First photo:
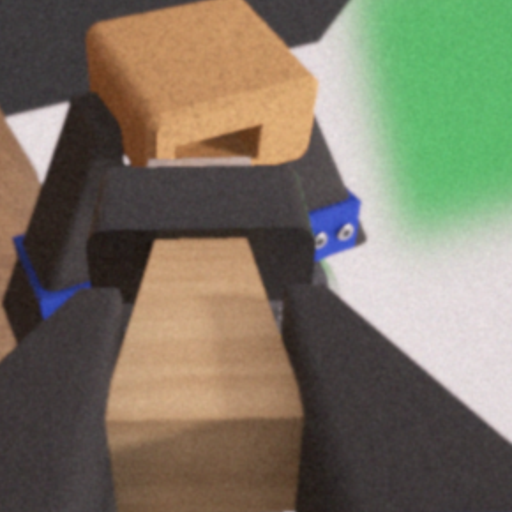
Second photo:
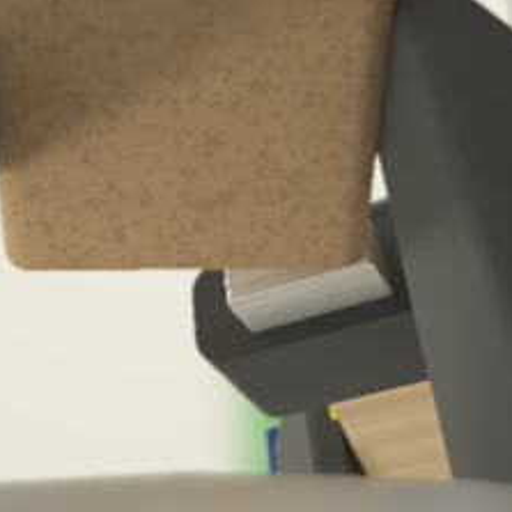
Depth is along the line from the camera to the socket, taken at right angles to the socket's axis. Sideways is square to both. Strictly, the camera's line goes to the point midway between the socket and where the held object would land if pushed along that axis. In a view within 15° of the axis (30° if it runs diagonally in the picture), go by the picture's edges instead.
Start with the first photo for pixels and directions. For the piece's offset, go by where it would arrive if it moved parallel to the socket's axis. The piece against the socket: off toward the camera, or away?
toward the camera
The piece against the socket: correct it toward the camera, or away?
away
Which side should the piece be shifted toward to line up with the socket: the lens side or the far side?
the far side
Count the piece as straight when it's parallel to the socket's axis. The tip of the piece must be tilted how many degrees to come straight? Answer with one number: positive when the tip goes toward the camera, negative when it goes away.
+26°
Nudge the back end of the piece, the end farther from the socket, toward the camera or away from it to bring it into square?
Away from it
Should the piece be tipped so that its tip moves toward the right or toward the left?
Its tip should move toward the left.
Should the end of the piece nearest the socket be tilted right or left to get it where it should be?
left
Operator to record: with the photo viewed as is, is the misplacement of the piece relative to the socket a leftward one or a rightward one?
Leftward
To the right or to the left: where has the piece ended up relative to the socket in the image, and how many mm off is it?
To the left, 5.2 mm
